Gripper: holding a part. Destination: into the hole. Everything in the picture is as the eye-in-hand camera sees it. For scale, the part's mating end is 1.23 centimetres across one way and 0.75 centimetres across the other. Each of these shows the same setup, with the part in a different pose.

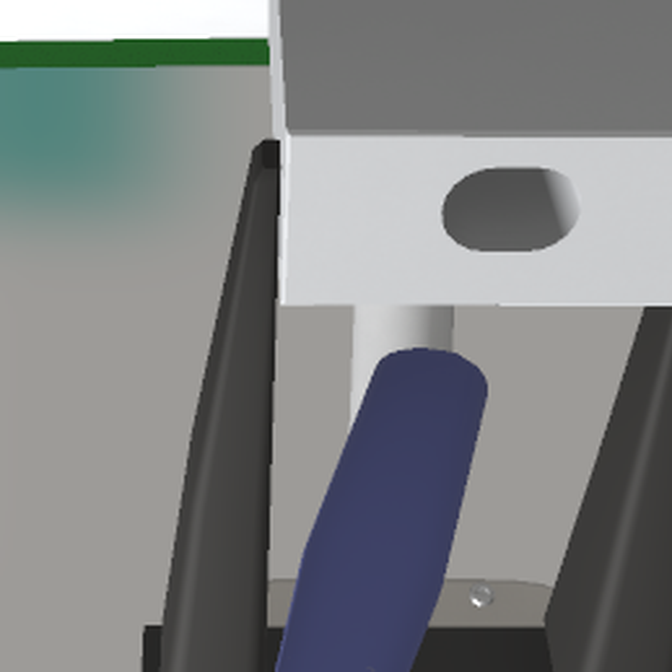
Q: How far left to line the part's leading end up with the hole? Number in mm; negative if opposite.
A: -12.0
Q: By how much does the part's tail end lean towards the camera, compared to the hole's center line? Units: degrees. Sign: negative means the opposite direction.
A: 15
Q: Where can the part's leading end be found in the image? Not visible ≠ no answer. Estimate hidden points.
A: (435, 368)
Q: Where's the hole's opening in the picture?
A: (511, 210)
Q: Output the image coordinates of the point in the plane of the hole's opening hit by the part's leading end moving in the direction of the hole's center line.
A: (413, 243)
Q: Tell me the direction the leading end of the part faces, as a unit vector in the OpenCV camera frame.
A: [0.26, -0.47, 0.84]

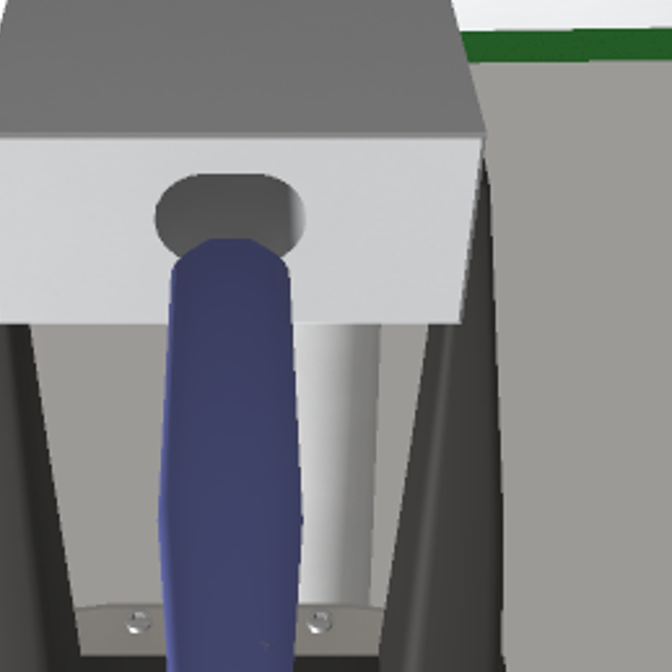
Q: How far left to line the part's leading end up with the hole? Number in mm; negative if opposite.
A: 0.0
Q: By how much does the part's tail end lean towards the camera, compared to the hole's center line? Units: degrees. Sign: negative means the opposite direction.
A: 0
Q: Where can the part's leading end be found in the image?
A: (230, 256)
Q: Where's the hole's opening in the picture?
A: (230, 220)
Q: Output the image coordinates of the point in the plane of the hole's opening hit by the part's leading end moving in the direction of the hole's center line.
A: (230, 220)
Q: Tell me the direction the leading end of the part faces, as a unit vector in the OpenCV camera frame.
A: [0.00, -0.65, 0.76]

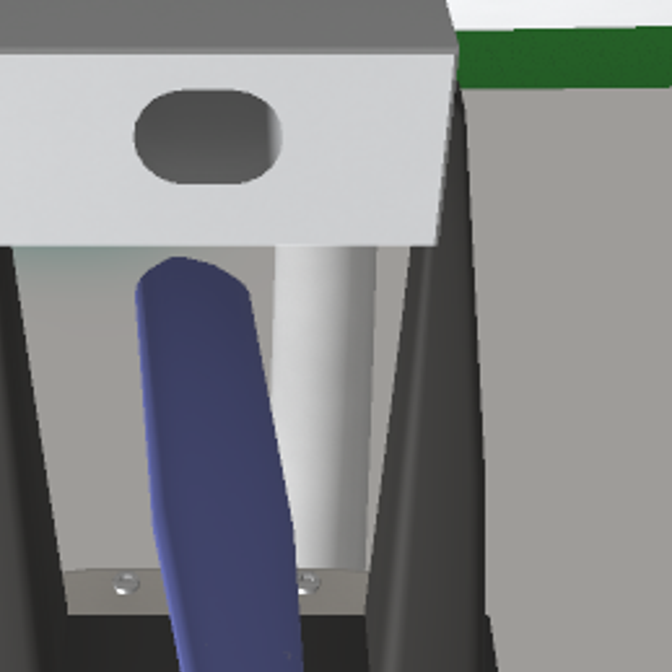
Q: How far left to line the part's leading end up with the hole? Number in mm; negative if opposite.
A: -1.5
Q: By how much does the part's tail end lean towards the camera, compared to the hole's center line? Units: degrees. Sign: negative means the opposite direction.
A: 1
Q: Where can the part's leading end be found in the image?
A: (190, 277)
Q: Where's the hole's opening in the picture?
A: (208, 138)
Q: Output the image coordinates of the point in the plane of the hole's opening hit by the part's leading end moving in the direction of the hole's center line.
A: (193, 202)
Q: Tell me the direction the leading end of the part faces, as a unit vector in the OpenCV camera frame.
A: [-0.09, -0.62, 0.78]

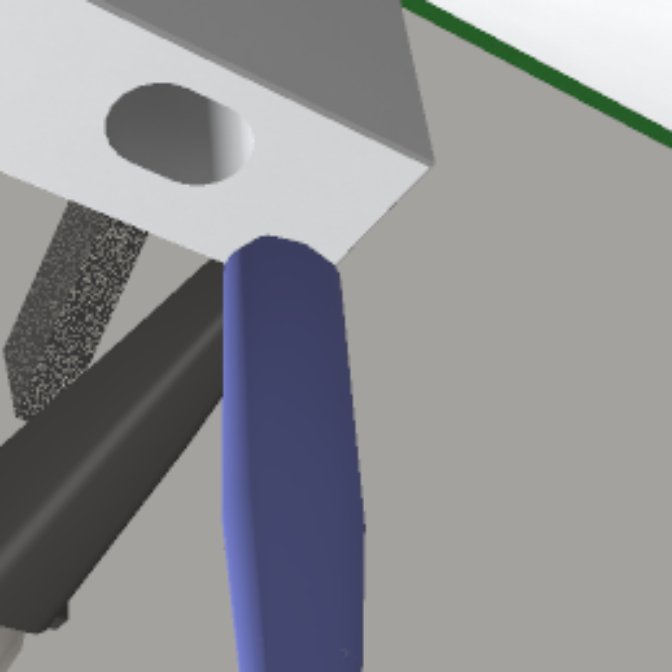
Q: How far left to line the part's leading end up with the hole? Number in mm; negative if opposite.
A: 9.6
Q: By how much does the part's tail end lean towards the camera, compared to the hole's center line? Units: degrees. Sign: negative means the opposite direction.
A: 11
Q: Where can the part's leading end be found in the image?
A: (281, 256)
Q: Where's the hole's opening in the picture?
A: (179, 136)
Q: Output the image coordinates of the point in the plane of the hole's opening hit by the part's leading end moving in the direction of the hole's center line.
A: (272, 177)
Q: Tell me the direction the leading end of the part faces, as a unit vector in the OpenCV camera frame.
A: [0.00, -0.65, 0.76]

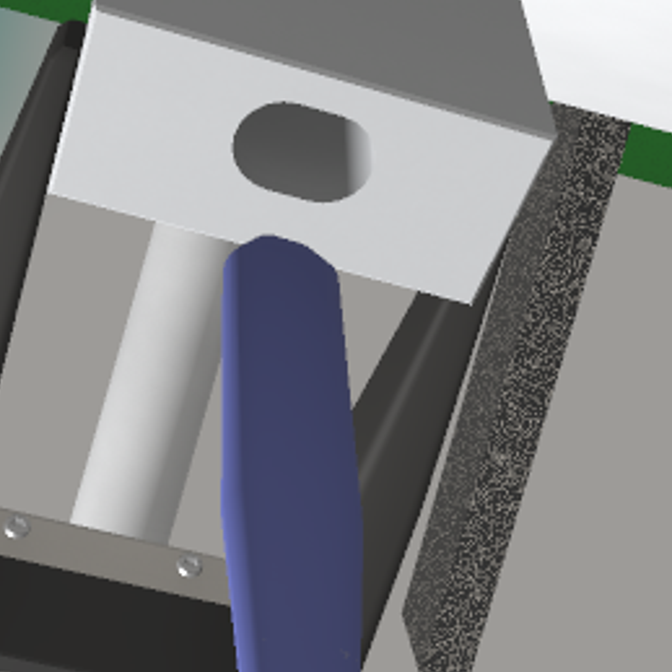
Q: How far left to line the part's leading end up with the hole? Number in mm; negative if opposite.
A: -2.6
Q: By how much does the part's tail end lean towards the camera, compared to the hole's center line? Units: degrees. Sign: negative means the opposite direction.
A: 0
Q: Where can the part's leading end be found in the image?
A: (280, 256)
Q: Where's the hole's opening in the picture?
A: (303, 153)
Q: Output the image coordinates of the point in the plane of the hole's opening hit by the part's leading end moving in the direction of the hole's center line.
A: (281, 163)
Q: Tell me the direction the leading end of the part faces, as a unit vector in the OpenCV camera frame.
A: [0.00, -0.65, 0.76]

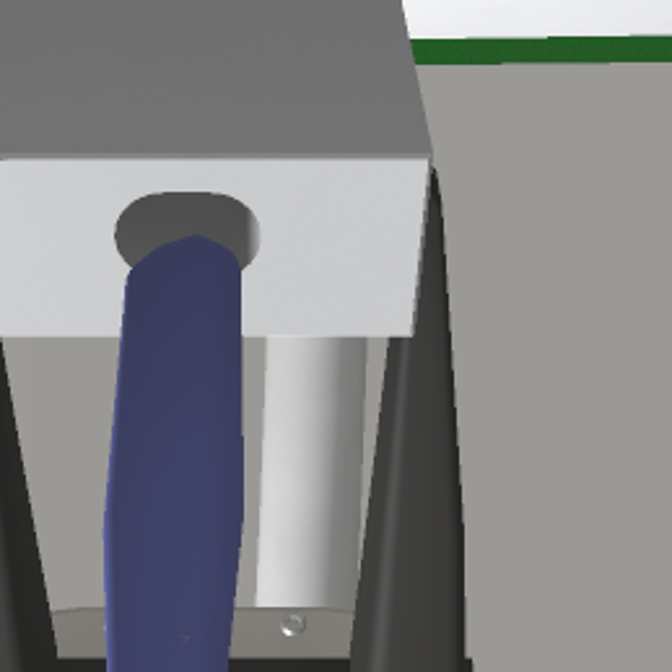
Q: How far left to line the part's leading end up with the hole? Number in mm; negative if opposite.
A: -0.3
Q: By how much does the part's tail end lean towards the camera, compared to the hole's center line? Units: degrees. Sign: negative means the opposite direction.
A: 0
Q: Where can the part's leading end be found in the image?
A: (183, 257)
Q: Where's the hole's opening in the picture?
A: (187, 237)
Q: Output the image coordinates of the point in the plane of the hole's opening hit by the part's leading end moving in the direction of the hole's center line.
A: (186, 204)
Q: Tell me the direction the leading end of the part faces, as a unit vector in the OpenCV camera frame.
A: [0.00, -0.65, 0.76]
